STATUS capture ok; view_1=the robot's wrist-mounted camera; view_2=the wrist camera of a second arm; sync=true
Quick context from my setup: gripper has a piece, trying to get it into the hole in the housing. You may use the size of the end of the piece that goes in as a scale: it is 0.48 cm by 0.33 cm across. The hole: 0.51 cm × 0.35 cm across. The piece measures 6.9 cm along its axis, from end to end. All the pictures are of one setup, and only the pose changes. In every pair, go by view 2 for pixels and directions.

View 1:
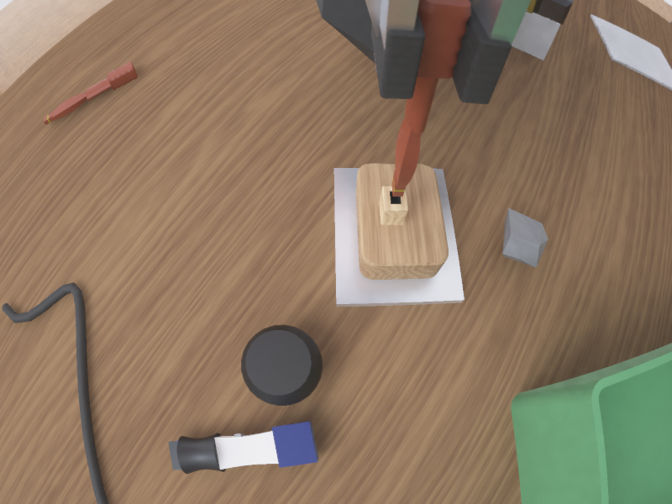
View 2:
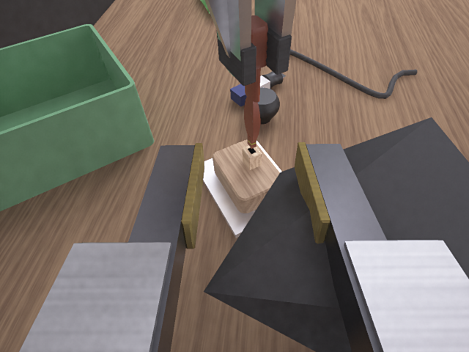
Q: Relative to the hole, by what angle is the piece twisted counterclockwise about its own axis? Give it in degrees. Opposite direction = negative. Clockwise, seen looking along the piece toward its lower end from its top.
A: 0

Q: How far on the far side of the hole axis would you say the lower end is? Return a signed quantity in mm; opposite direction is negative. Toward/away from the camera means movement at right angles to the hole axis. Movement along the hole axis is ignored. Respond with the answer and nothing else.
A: 0.0

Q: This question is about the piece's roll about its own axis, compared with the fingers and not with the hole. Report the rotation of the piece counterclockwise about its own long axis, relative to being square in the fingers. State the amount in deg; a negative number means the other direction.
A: 0

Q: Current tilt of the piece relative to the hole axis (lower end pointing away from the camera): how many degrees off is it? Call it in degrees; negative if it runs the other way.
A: 0

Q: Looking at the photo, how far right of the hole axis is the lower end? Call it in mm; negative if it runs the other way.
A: 0.0

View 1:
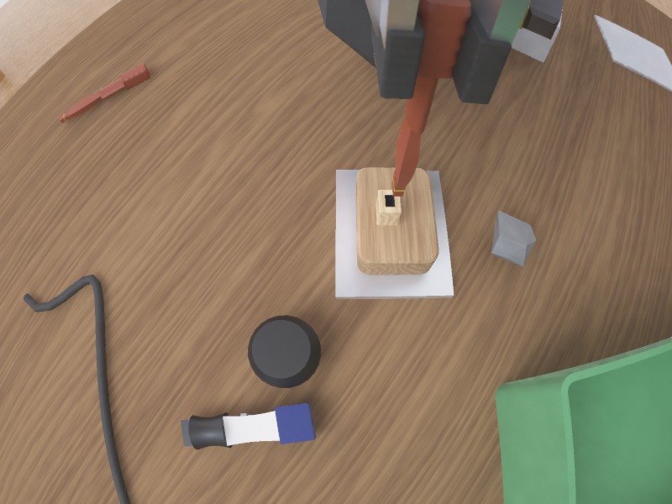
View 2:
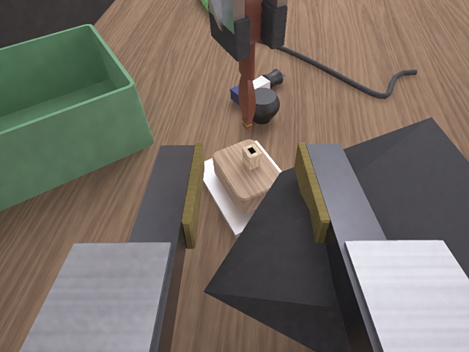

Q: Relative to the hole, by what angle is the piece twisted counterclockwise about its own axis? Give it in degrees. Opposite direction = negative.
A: 1

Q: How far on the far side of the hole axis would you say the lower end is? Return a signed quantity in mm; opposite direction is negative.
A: 3.7

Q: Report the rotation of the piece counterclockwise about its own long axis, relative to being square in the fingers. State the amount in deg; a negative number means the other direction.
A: 0

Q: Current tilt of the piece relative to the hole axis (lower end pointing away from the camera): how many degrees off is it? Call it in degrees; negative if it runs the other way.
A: 2

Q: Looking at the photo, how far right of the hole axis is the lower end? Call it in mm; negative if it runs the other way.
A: -2.6

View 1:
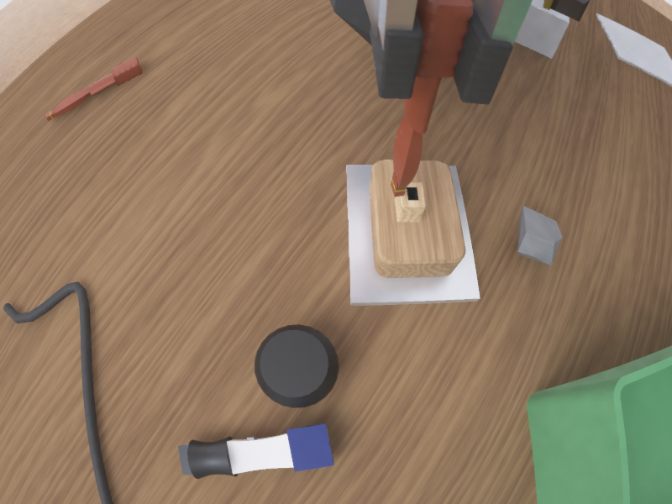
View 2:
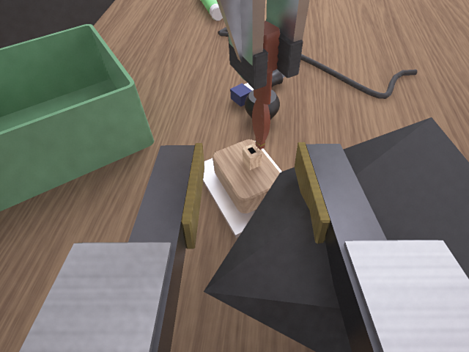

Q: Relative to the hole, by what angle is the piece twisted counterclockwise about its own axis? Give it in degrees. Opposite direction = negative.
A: 9

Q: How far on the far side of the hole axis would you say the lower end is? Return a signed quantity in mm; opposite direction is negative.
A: 2.1

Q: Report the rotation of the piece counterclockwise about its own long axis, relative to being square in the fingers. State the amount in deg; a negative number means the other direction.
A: 9

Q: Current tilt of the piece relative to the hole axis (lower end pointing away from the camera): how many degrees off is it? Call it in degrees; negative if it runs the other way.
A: 0

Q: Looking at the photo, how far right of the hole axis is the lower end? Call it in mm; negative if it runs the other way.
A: 4.8

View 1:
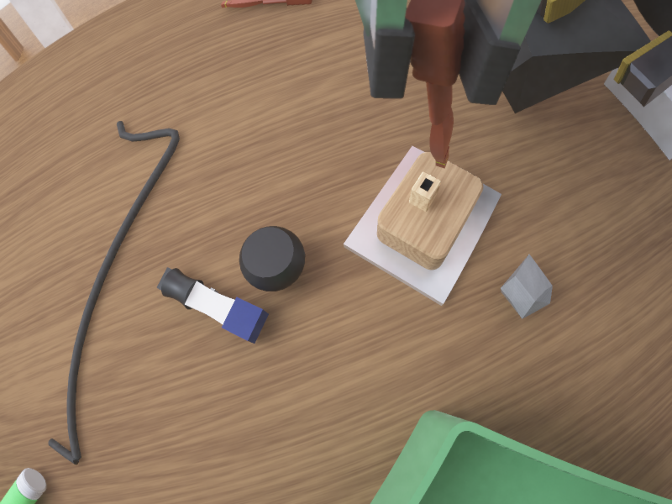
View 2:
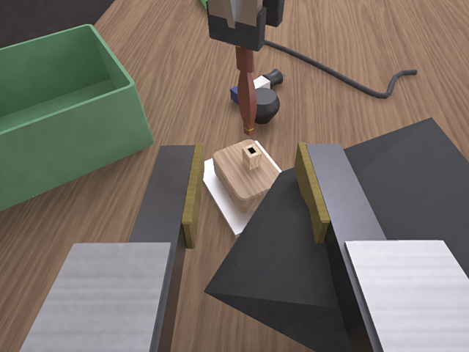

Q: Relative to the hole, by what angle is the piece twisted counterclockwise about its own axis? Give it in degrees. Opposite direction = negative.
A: 9

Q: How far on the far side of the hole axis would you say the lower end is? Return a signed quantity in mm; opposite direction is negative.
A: -2.7

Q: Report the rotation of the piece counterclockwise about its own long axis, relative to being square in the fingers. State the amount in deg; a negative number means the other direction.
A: -24

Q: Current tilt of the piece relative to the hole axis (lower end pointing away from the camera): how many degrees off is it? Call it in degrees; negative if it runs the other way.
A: -14

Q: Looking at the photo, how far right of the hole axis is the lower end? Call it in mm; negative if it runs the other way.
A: -1.6

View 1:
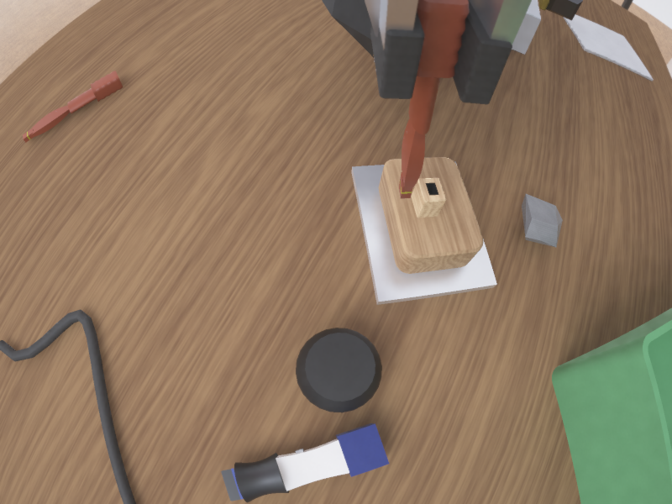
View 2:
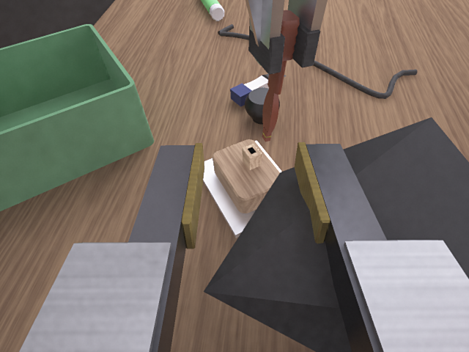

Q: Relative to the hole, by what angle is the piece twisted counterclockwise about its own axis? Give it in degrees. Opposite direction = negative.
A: -7

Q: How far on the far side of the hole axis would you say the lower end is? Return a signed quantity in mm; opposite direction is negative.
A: 7.6

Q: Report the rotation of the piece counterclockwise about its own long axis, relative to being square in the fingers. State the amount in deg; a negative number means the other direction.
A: 0

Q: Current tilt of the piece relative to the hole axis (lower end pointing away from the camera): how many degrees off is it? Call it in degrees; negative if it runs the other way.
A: -3

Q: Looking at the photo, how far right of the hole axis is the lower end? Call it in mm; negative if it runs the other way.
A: 8.2

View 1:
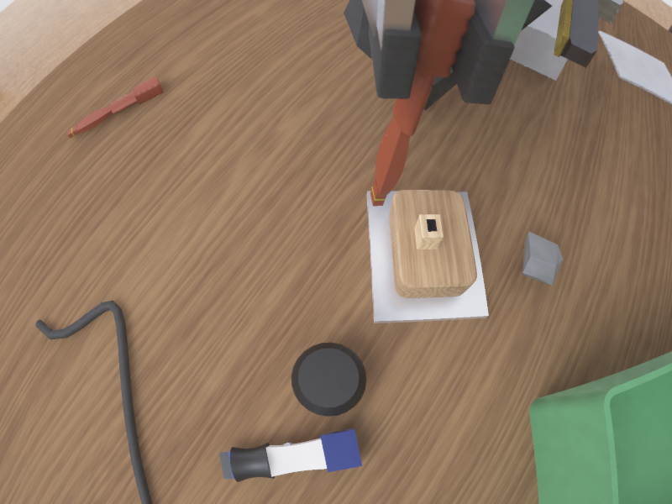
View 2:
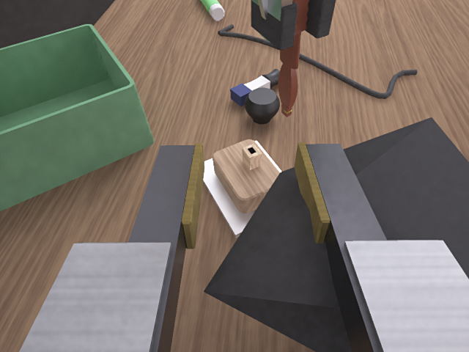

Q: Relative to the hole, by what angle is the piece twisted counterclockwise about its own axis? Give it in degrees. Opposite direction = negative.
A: 6

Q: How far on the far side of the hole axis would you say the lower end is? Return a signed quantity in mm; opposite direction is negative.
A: 12.6

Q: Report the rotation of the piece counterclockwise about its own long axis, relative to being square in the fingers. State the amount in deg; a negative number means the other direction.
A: 6

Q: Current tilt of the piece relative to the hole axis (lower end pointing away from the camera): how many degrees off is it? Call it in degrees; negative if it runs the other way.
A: 8

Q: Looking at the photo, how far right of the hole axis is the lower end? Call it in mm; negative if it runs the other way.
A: 18.3
